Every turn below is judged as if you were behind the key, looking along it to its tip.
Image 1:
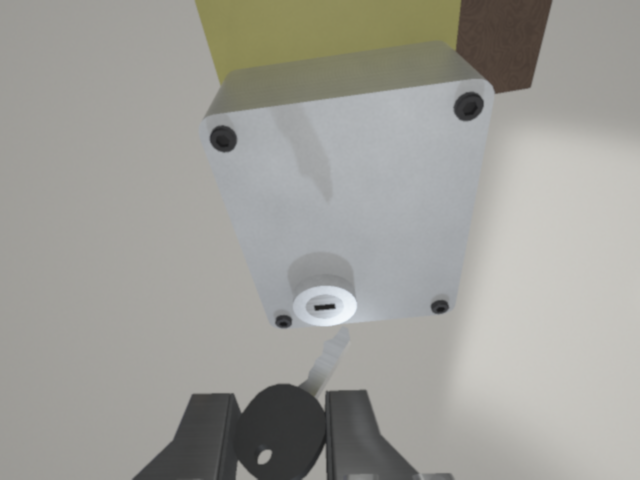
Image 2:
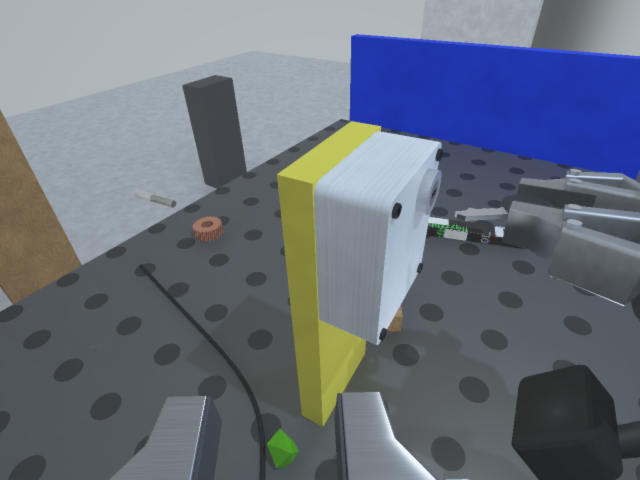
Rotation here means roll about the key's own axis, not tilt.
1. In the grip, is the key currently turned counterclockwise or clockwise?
counterclockwise
